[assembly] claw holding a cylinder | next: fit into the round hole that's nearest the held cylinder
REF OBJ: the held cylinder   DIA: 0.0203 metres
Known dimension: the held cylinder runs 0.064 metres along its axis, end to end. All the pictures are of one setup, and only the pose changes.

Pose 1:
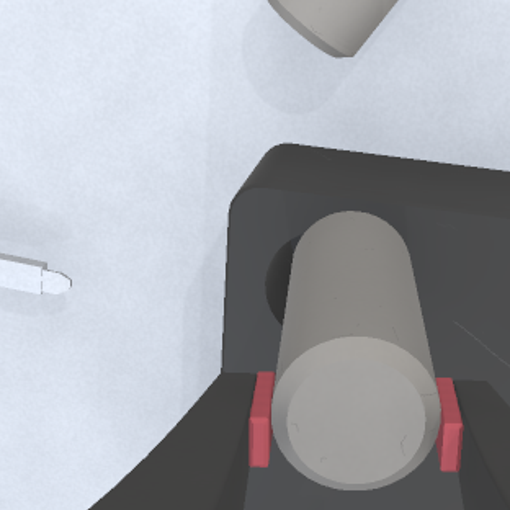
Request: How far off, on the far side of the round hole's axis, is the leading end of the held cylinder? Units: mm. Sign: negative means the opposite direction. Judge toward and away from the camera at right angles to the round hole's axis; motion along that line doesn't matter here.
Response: -7
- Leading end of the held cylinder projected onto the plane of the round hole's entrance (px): (353, 260)

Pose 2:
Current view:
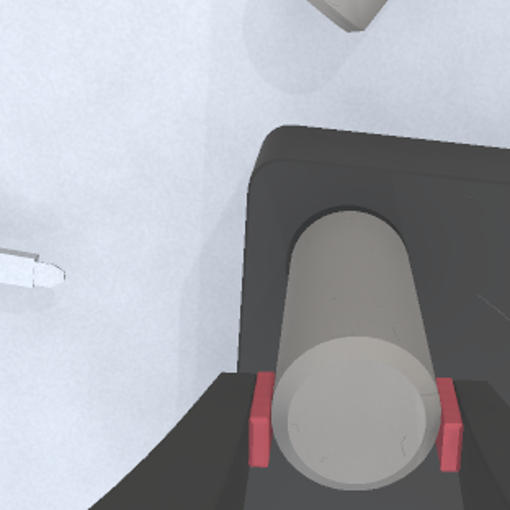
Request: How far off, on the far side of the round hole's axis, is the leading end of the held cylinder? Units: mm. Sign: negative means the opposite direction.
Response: 0
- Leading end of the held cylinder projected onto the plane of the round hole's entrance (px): (350, 265)

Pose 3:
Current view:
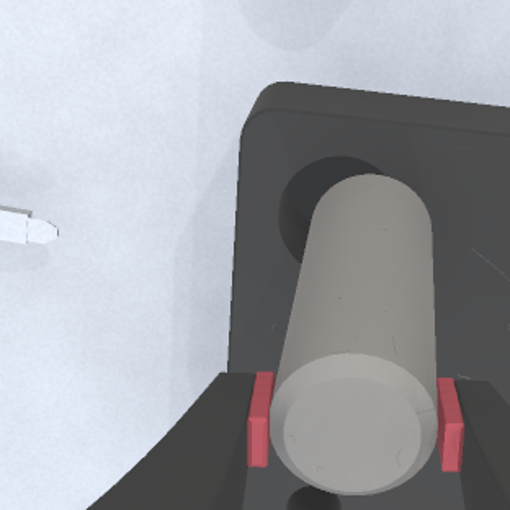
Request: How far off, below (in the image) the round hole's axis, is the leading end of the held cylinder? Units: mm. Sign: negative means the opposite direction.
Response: 1
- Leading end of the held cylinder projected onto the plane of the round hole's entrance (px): (371, 221)
